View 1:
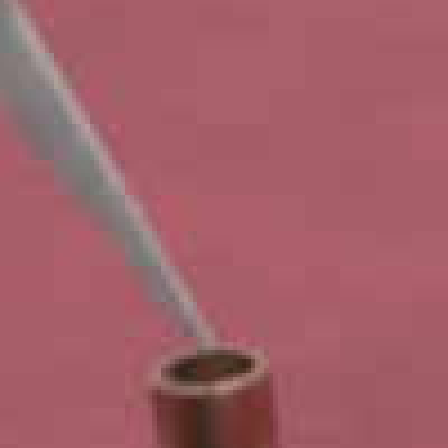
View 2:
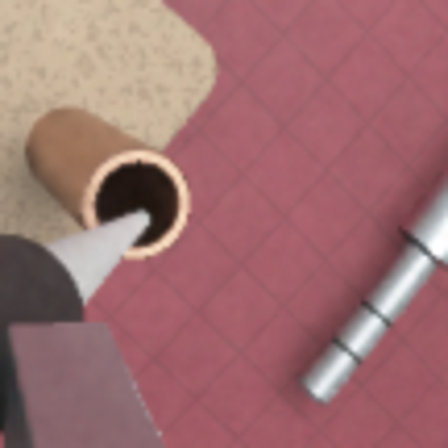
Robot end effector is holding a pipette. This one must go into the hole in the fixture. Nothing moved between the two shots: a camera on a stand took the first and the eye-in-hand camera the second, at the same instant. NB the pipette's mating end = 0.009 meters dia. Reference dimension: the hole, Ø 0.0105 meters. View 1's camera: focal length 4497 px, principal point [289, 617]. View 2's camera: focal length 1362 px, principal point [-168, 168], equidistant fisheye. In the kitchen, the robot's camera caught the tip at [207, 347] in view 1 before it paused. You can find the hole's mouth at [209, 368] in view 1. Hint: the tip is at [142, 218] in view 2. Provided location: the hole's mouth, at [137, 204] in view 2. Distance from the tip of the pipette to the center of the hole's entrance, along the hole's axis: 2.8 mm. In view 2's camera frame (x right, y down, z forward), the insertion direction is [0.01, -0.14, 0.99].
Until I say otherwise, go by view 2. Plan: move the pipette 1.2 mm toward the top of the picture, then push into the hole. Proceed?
Not yet. Tilt the pipette's tail end 26.1° to the right, pivoting on its tip. Then make that move, and guide it straight in.
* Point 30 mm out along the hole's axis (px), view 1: [178, 107]
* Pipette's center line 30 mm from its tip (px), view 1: [55, 129]
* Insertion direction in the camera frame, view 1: [0.10, 0.91, 0.41]
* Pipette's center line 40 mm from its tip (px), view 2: [34, 296]
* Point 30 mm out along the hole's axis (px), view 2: [202, 255]
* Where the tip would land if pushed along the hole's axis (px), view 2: [137, 214]
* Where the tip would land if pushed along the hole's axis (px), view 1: [210, 371]
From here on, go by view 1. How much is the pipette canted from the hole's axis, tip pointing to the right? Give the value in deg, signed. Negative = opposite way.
26.1
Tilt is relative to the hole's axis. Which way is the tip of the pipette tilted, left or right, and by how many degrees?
Right, 26.1 degrees
